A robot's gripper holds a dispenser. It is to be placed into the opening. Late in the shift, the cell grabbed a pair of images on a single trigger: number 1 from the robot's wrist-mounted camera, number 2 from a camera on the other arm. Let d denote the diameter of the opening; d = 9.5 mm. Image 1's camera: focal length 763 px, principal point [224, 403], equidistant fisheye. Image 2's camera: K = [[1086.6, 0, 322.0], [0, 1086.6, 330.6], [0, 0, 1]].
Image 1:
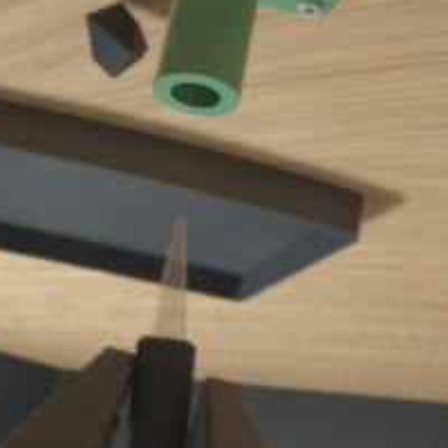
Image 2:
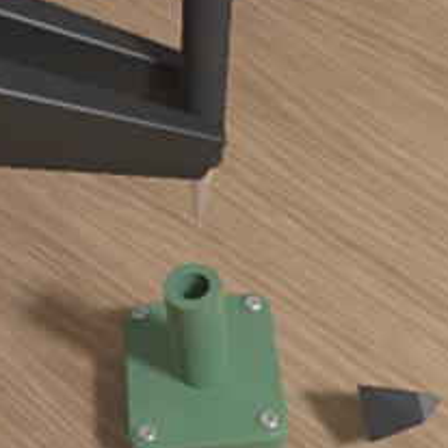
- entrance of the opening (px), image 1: [195, 95]
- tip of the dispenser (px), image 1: [181, 217]
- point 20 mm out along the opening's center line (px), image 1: [175, 196]
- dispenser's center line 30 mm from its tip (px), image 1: [161, 388]
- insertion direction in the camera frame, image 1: [0.16, -0.98, 0.09]
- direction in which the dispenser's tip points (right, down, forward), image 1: [0.11, -0.99, -0.02]
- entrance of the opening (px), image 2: [192, 286]
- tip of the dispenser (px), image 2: [198, 224]
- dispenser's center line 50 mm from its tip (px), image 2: [204, 59]
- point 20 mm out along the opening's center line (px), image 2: [187, 237]
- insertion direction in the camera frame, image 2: [-0.03, 0.58, 0.81]
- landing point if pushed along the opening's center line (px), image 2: [203, 279]
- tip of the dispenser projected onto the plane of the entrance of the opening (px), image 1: [203, 104]

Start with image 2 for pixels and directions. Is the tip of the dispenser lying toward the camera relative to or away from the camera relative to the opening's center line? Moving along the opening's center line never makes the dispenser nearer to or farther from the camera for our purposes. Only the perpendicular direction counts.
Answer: away

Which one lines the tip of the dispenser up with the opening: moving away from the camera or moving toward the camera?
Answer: toward

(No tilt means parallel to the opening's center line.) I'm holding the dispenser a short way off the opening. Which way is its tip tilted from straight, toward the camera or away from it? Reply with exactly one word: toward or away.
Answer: toward

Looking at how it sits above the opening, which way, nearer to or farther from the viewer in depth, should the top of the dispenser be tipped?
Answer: Toward the viewer

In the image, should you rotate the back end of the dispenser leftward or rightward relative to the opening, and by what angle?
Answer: Leftward, 6°

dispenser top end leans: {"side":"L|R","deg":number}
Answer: {"side":"R","deg":6}

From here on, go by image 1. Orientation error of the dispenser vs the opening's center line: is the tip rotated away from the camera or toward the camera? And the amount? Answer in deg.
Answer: toward, 6 deg

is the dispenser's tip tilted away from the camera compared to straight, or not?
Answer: no
